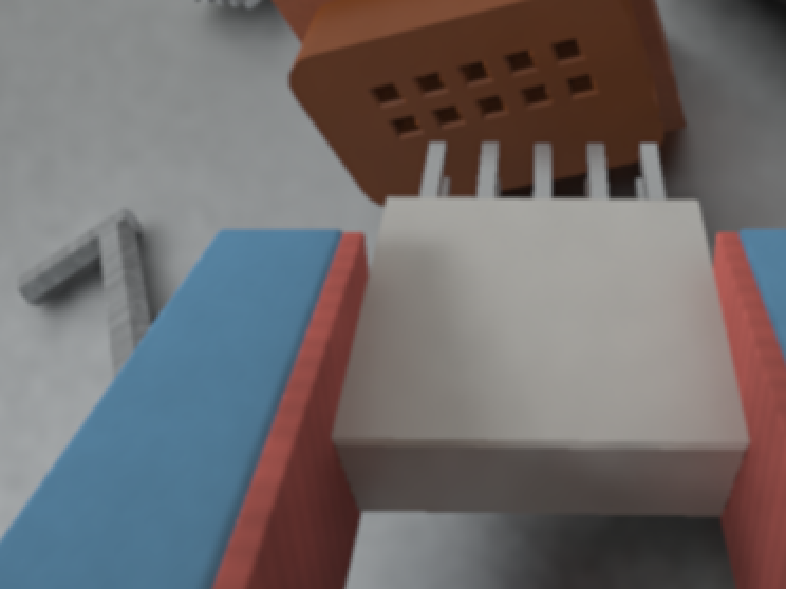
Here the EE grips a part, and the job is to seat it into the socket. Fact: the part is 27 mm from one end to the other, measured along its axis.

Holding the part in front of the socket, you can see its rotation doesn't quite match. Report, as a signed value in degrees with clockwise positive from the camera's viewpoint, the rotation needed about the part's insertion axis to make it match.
-17.8 degrees
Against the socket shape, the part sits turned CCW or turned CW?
CW
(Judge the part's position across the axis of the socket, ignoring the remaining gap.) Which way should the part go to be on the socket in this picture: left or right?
left
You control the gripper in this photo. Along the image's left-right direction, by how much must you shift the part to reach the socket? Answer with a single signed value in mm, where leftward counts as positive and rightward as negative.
+6 mm
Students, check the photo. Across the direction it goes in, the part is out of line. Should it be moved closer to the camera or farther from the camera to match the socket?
Closer
